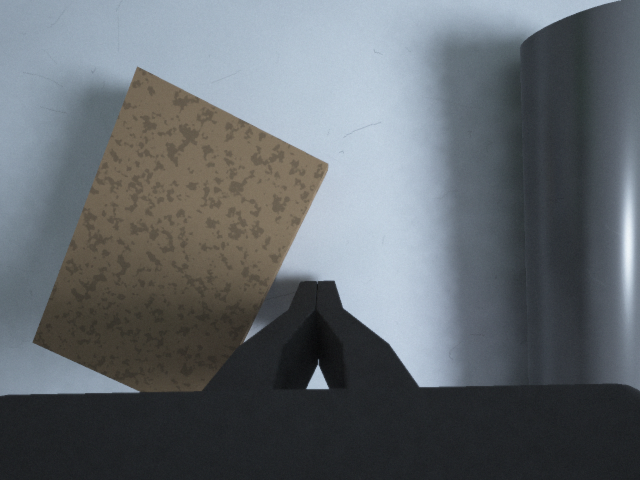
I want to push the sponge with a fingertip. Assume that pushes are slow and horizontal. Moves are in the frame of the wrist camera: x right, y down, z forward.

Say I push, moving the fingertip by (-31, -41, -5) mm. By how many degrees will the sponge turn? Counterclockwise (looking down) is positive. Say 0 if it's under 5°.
30

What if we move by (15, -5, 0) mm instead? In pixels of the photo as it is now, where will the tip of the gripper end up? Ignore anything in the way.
(358, 293)

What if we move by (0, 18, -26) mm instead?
(317, 383)

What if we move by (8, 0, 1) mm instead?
(338, 305)
